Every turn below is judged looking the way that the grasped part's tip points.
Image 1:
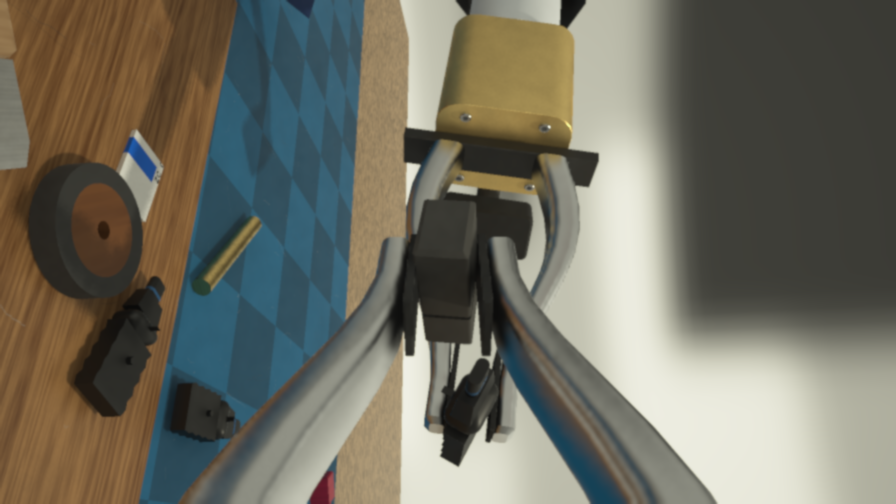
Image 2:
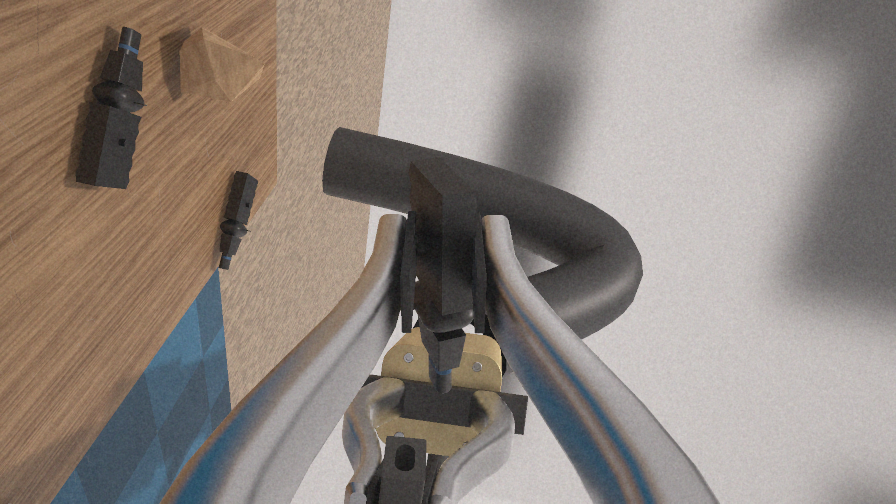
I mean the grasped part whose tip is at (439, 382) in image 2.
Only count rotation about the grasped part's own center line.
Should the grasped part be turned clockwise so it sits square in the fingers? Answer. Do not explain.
Yes
